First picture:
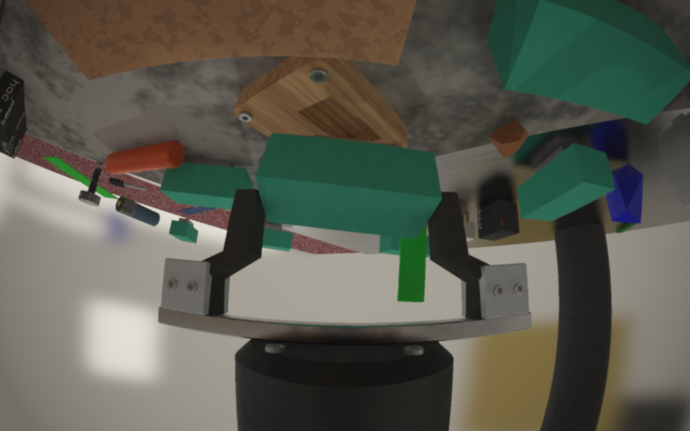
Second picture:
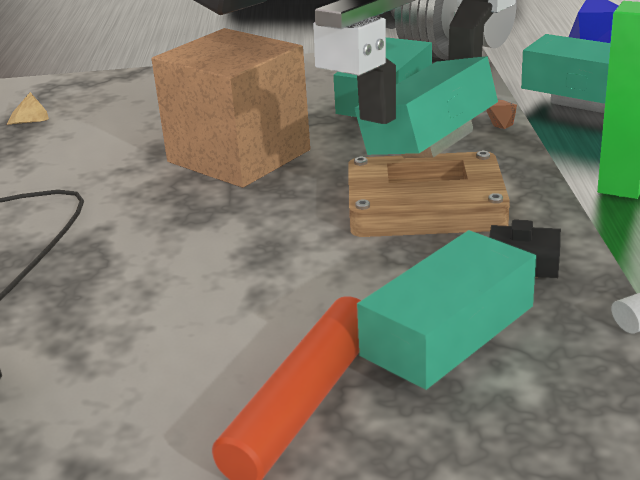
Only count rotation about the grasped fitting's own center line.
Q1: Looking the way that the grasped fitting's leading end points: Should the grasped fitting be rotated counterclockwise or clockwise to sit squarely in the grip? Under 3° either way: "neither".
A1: counterclockwise
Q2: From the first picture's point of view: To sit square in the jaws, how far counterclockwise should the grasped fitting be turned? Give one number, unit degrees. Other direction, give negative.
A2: 5
